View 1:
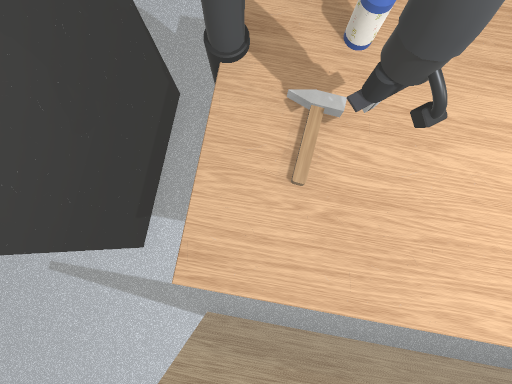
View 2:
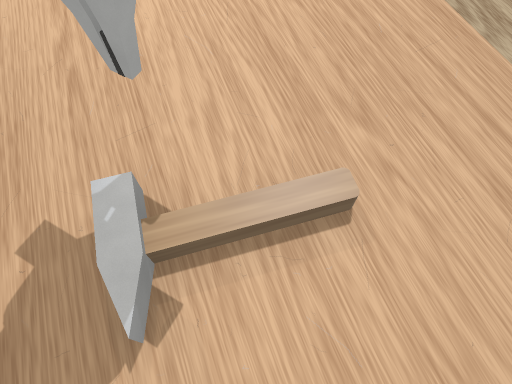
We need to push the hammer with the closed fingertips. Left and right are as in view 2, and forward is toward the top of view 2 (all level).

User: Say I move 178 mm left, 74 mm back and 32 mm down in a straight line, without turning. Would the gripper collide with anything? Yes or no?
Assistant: Yes
